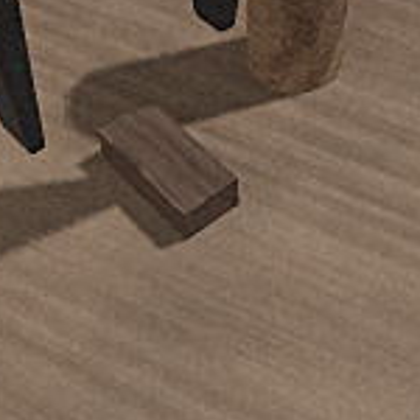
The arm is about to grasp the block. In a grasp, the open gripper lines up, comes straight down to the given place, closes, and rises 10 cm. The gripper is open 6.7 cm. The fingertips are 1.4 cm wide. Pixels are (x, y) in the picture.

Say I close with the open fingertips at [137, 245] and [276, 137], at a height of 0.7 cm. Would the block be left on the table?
No.
